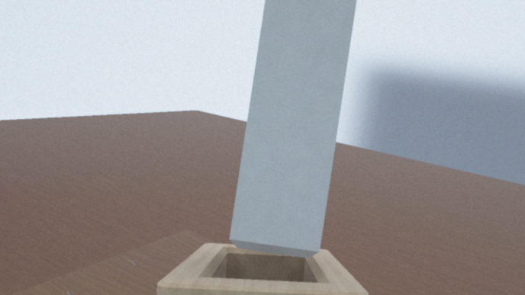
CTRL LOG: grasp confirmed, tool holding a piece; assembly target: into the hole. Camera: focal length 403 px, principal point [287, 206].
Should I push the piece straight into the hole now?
No. Tilt the piece's rear end 5.1° to the left and 2.2° toward the viewer, pivoting on its tip. Shift the piece 0.0010 m toward the viewer. Then guide it straight in.
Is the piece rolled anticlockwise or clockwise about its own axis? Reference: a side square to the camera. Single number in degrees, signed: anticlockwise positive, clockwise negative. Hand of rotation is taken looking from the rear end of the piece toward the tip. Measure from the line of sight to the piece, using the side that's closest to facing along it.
2.6
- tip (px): [270, 245]
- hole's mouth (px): [265, 261]
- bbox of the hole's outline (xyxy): [207, 247, 321, 281]
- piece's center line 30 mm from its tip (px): [298, 62]
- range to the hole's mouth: 6.5 cm
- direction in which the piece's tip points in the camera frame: [-0.15, 0.99, 0.00]
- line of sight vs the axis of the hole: 79.8°
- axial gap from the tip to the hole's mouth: 0.0024 m
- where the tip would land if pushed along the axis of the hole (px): [270, 260]
